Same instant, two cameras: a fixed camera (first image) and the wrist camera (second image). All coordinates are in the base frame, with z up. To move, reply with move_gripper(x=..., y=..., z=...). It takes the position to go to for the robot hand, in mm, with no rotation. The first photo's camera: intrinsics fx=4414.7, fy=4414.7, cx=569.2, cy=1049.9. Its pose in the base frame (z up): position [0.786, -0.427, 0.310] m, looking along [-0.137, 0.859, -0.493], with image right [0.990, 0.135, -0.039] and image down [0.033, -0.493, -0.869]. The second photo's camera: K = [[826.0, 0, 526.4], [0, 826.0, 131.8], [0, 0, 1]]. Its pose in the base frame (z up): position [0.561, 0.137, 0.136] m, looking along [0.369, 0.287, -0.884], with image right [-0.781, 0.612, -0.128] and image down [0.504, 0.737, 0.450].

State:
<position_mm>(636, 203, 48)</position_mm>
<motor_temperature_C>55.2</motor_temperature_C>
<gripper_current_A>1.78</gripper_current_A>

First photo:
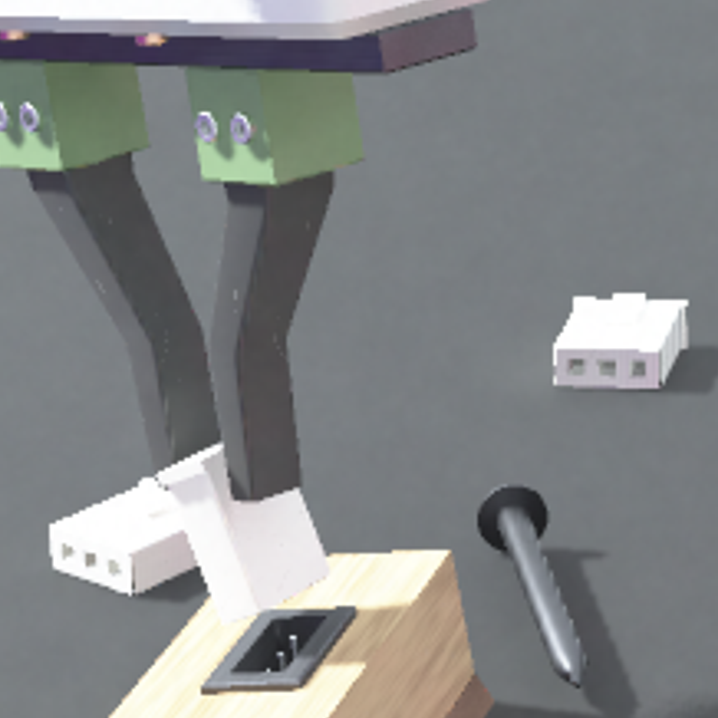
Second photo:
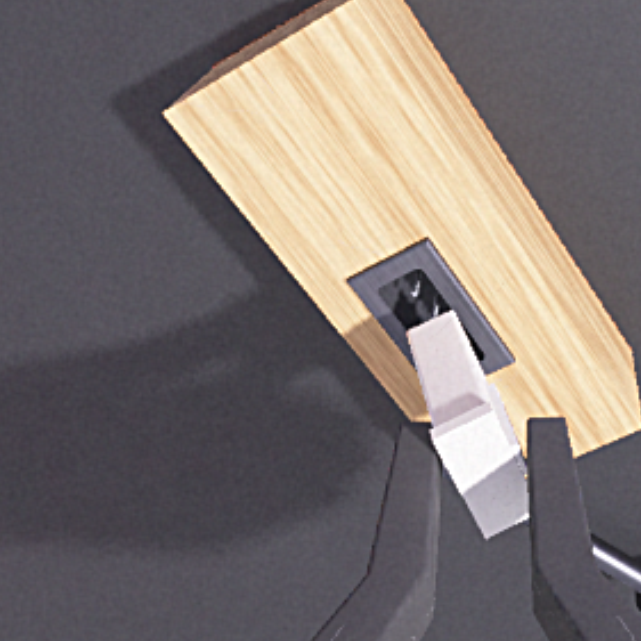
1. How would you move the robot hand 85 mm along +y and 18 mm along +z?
move_gripper(x=636, y=288, z=66)
